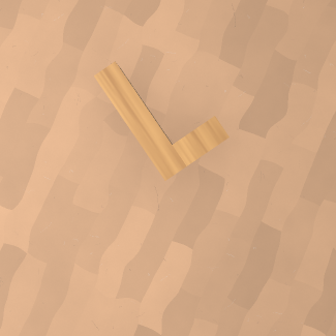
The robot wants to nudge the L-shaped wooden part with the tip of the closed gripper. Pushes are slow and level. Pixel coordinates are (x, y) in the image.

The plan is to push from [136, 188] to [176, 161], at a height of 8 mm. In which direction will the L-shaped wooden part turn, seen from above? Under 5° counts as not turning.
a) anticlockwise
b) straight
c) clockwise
a

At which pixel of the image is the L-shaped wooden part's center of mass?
[158, 127]
